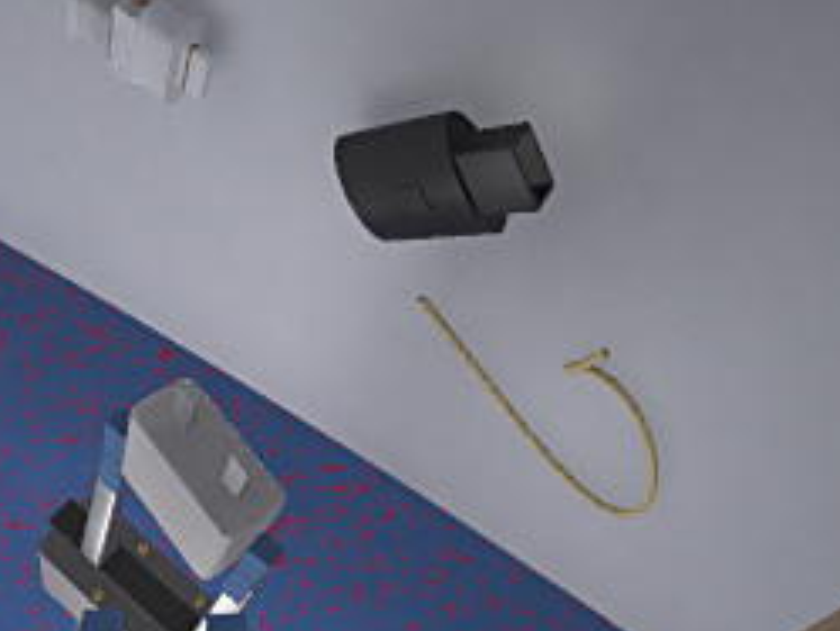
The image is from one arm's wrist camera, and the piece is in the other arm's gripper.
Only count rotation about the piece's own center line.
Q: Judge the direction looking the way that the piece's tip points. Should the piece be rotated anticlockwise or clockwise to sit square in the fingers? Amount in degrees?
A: clockwise, 11.7°
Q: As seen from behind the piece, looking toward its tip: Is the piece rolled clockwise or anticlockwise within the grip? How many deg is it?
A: anticlockwise, 11.7°
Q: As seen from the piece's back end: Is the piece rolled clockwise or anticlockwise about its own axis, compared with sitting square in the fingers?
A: anticlockwise
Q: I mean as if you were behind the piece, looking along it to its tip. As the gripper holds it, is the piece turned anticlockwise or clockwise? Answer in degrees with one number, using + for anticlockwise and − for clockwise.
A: 11.7
